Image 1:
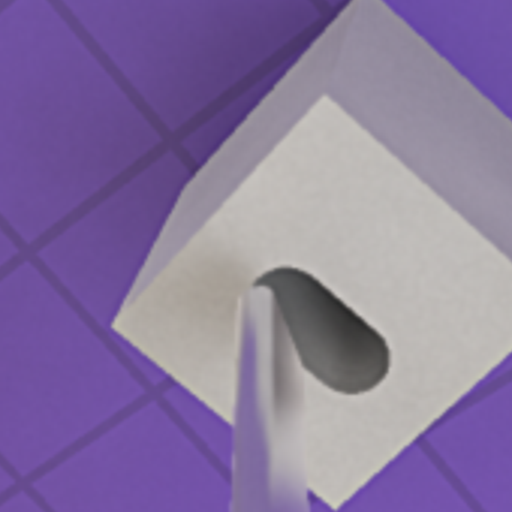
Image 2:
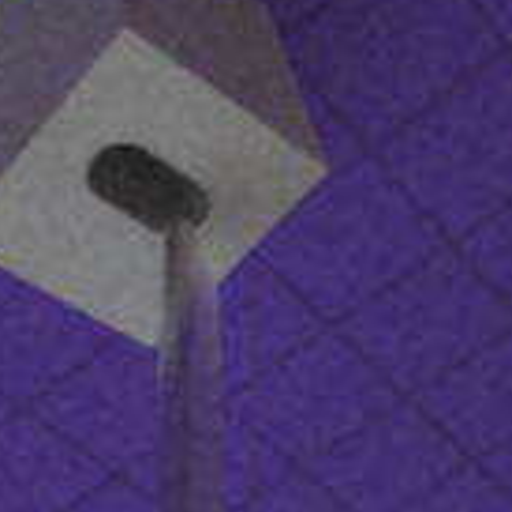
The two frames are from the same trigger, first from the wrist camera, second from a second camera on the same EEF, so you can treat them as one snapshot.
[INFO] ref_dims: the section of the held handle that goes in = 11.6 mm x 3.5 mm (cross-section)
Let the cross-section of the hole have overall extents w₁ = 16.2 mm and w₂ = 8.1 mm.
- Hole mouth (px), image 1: (319, 331)
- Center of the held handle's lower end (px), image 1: (271, 316)
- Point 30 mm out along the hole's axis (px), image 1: (276, 488)
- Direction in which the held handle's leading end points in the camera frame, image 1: [0.00, -0.61, 0.79]
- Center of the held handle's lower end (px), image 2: (190, 245)
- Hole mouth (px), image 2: (149, 191)
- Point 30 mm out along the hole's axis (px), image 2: (186, 367)
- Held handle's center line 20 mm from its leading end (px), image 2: (190, 346)
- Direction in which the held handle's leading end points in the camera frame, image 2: [0.00, -0.61, 0.79]
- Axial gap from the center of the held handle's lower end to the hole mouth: 6 mm
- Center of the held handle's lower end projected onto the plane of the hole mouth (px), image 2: (183, 216)
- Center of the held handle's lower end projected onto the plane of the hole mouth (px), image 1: (279, 292)
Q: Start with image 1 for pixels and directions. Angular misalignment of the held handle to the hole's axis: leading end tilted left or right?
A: Left
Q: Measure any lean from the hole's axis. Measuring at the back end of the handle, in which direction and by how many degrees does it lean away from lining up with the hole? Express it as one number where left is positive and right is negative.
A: -9.6°
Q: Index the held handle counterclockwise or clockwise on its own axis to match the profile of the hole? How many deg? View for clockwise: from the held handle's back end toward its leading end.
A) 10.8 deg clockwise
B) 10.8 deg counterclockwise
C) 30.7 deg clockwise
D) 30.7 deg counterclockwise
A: D
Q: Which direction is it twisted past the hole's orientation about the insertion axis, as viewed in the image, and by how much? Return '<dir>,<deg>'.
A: clockwise,30.7
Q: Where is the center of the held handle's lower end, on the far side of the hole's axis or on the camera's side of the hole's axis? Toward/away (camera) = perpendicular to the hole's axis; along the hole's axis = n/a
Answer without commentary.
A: Camera's side
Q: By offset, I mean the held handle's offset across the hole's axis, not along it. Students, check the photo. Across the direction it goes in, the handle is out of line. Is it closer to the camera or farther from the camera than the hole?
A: Closer
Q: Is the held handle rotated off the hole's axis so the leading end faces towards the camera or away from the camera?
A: Towards
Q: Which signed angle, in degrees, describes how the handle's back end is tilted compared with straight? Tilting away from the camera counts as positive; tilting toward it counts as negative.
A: +4.4°
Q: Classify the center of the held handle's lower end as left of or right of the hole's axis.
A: Left
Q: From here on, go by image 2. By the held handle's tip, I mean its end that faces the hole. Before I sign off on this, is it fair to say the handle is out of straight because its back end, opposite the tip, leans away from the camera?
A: No
